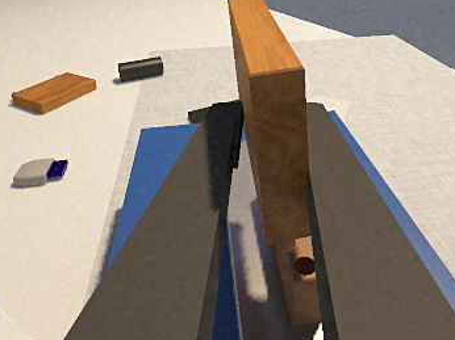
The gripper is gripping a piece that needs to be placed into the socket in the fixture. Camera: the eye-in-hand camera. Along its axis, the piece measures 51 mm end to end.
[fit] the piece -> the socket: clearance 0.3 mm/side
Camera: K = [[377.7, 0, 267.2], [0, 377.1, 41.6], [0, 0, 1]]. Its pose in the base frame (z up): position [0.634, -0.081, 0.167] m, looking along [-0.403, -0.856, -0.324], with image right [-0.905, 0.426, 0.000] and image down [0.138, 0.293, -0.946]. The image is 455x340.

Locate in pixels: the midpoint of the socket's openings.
(286, 206)

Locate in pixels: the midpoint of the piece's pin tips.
(270, 183)

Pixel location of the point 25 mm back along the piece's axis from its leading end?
(263, 112)

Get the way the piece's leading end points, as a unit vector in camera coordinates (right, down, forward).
[0.07, 0.93, 0.37]

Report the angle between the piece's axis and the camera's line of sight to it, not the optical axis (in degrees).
48

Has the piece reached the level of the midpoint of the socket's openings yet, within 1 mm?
No

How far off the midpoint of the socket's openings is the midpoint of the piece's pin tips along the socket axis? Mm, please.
12.2 mm

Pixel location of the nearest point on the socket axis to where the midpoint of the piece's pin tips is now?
(287, 175)

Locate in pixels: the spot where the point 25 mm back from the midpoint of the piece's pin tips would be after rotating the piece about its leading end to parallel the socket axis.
(270, 109)

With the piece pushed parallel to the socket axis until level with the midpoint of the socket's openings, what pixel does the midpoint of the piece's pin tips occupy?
(270, 215)

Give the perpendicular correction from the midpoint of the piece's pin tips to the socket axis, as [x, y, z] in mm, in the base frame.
[-6.5, -1.1, 0.0]

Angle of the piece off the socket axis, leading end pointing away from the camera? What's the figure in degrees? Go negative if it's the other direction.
3

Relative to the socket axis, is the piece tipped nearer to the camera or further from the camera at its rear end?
Nearer

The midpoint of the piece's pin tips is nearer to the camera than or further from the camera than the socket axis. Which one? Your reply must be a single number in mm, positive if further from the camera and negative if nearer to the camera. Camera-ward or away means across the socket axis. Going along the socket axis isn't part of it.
-4.0

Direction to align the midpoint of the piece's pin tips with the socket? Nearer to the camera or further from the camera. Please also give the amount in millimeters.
4.0 mm further

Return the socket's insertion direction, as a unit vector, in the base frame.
[0.00, 0.00, -1.00]

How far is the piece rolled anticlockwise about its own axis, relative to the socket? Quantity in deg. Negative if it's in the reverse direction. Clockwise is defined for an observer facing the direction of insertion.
-1

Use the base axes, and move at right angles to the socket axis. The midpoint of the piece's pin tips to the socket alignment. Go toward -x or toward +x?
-x

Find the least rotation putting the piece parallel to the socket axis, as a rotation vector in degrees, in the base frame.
[1, -5, 0]

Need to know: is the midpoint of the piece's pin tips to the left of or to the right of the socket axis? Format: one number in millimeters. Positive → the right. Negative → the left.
-5.2

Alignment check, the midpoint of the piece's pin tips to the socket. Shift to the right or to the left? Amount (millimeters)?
5.2 mm right

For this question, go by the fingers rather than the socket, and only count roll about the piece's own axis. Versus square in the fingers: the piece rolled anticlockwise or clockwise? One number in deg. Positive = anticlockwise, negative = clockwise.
10
